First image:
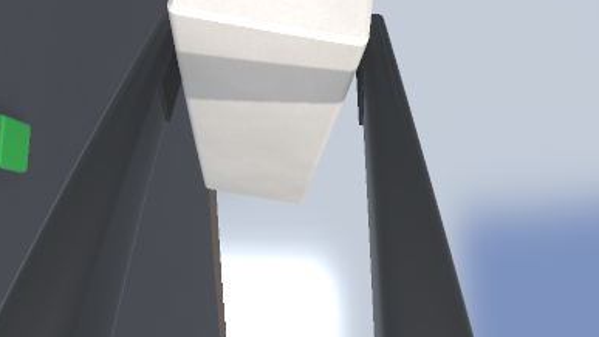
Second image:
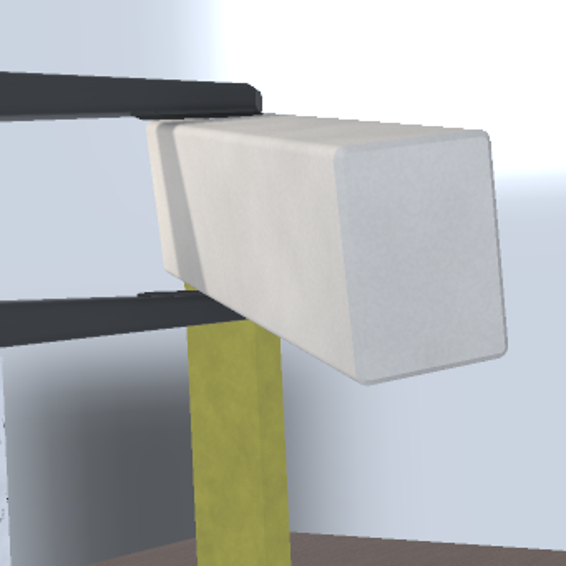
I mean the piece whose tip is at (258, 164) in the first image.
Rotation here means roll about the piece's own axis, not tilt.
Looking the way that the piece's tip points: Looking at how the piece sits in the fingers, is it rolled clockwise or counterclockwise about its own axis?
Clockwise
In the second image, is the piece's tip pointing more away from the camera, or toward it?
Toward
